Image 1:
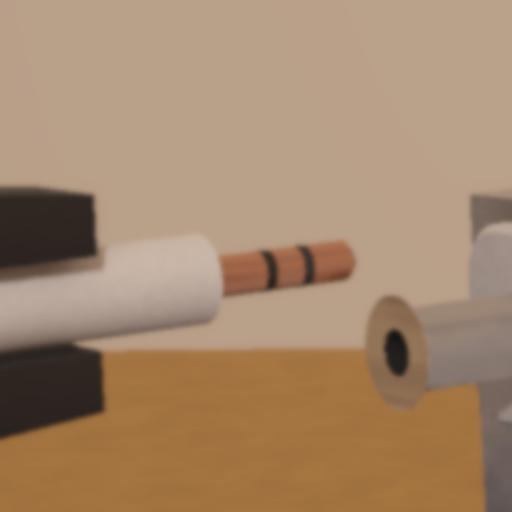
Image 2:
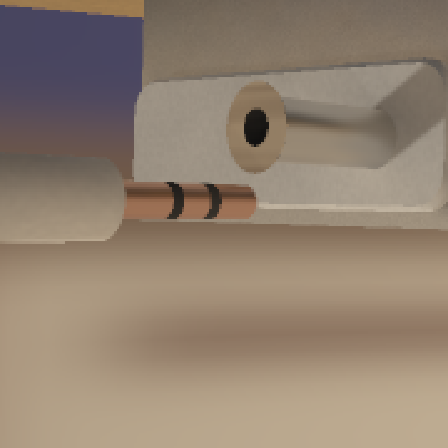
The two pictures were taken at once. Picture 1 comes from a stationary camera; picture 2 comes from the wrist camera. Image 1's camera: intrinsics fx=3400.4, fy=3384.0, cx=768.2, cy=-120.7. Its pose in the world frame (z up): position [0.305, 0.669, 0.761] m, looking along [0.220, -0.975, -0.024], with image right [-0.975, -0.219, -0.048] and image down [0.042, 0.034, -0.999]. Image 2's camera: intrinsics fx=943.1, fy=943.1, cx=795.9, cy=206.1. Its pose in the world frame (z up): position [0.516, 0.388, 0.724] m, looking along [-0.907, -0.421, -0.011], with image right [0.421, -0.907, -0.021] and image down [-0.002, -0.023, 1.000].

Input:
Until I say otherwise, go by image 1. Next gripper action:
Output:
Move the grasped connector 8.4 mm toward the bottom of the picture and 1.6 mm toward the viewer. Then guide it straight in.
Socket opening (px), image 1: (396, 352)
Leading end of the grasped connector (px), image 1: (348, 259)
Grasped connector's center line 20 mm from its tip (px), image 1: (134, 288)
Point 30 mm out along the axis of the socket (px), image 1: (74, 405)
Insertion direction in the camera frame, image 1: [0.78, -0.05, 0.62]
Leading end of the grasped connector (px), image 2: (250, 202)
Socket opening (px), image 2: (256, 127)
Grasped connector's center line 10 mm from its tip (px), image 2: (147, 200)
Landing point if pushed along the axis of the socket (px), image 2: (272, 202)
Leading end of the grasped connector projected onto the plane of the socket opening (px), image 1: (373, 256)
